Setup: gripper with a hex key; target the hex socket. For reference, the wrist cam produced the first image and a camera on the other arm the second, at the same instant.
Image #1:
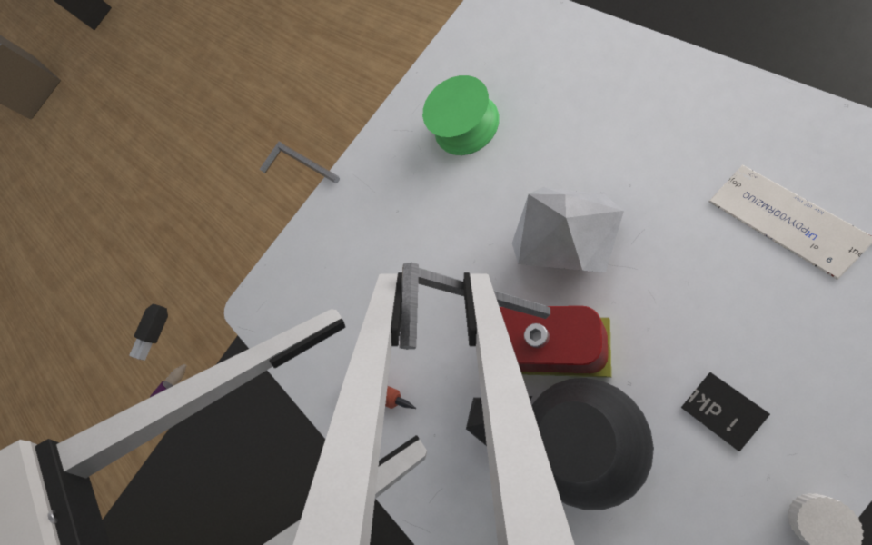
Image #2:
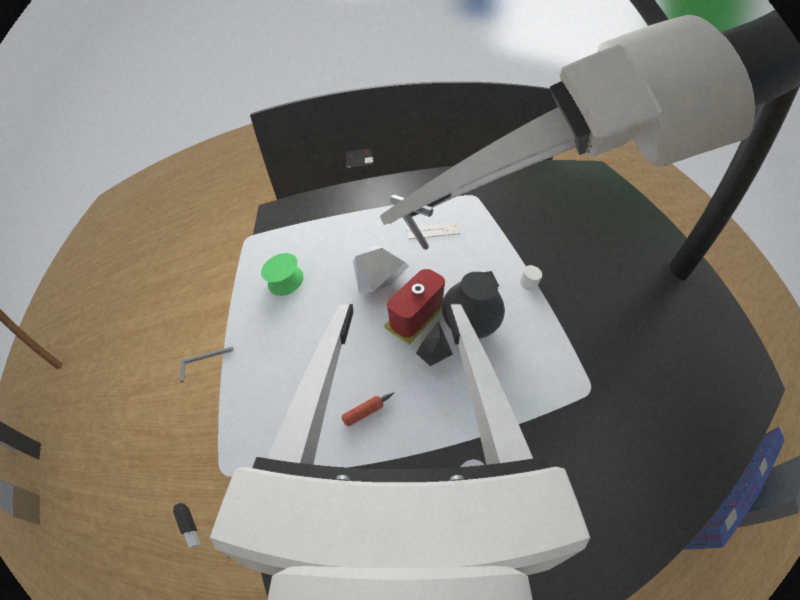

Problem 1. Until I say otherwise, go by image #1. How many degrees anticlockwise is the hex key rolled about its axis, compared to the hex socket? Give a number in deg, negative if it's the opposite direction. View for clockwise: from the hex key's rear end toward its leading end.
4
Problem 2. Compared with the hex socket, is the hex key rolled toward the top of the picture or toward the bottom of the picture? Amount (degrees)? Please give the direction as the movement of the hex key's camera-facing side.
4 degrees up
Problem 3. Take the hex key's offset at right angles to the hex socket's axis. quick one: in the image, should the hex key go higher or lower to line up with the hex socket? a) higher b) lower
b
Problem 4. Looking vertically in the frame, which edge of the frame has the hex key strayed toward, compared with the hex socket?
The top edge
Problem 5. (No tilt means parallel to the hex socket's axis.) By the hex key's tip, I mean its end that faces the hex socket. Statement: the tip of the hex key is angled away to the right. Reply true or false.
true
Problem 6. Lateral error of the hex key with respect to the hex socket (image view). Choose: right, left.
Right
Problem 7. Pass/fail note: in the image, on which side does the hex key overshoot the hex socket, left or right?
Right
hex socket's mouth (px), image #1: (535, 334)
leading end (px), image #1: (545, 312)
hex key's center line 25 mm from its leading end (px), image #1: (507, 301)
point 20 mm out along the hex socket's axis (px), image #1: (526, 327)
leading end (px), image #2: (425, 247)
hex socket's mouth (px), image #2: (418, 288)
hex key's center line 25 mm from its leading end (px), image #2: (418, 234)
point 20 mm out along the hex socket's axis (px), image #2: (418, 274)
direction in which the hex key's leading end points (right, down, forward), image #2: [0.33, 0.25, 0.91]
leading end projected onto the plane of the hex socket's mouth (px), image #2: (425, 279)
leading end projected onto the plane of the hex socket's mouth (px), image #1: (561, 331)
